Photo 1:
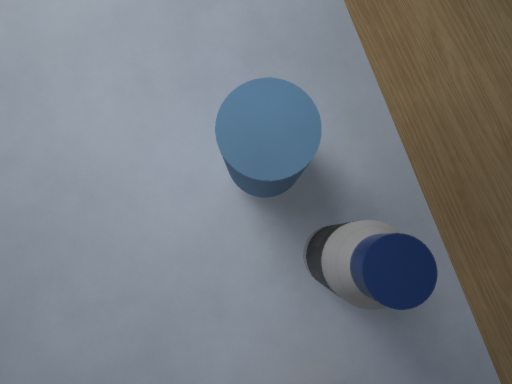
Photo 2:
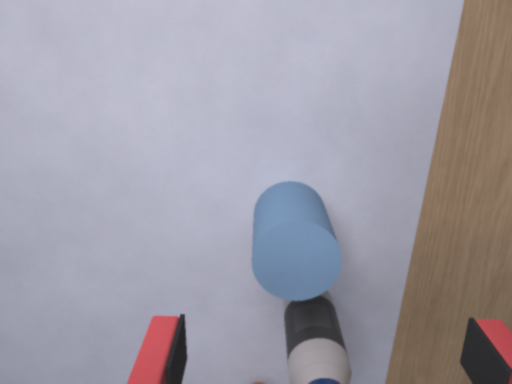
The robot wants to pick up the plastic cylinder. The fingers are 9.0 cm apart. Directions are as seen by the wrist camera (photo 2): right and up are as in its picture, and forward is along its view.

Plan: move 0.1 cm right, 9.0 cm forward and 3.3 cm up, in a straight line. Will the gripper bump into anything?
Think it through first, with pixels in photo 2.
Path of the gripper's tip: (324, 338) to (300, 219)
Height above the table: 19.0 cm to 9.4 cm
Nothing is in the way.
Answer: No

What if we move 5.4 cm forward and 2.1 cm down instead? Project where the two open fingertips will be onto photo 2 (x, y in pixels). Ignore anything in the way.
(205, 344) and (406, 346)

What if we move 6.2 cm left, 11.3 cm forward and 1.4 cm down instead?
(111, 296) and (265, 298)

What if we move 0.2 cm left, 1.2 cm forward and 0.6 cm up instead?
(184, 307) and (441, 310)
